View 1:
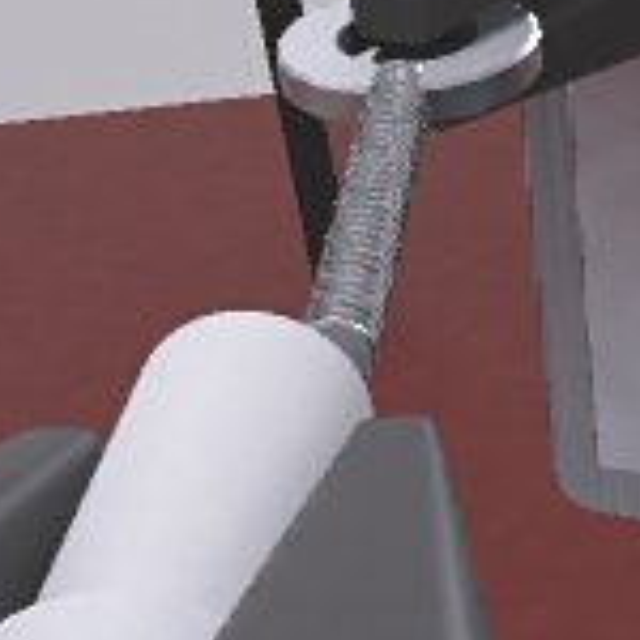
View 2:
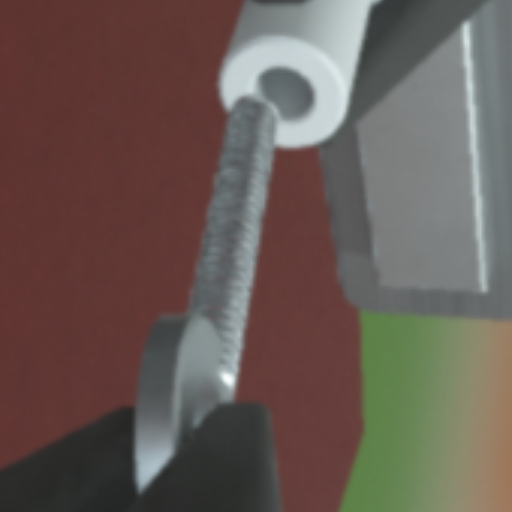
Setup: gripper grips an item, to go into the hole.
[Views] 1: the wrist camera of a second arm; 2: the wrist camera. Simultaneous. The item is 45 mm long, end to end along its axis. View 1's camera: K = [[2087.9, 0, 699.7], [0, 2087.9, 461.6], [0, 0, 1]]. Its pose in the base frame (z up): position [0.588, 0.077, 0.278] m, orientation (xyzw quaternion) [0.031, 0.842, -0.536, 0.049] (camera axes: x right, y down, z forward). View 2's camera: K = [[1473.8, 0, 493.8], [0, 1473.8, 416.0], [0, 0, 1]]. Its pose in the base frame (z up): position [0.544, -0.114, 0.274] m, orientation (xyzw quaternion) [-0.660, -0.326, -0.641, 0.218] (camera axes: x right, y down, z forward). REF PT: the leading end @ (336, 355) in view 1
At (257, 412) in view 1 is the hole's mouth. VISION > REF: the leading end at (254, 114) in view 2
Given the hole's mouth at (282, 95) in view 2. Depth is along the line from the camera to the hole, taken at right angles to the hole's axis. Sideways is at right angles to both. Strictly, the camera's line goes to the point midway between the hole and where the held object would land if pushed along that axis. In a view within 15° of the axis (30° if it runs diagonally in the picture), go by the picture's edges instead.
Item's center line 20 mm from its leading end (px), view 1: (380, 171)
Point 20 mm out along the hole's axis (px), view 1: (320, 231)
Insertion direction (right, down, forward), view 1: [0.01, 0.51, -0.86]
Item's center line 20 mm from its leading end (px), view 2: (224, 275)
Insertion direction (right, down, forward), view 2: [0.05, -0.70, 0.71]
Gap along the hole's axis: 7 mm
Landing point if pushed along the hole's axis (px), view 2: (268, 68)
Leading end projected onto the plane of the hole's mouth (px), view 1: (316, 425)

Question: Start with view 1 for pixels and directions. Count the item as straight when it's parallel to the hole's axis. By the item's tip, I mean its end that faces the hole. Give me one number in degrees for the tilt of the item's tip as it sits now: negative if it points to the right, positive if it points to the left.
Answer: -2°

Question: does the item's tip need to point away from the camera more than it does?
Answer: no

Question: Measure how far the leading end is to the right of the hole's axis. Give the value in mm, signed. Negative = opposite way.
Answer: 3

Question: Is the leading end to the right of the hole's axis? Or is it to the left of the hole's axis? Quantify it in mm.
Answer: 3 mm right

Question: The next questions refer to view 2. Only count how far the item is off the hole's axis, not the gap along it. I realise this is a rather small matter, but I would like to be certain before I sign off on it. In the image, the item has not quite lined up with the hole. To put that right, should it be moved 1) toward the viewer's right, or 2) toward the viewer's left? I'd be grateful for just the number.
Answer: 1
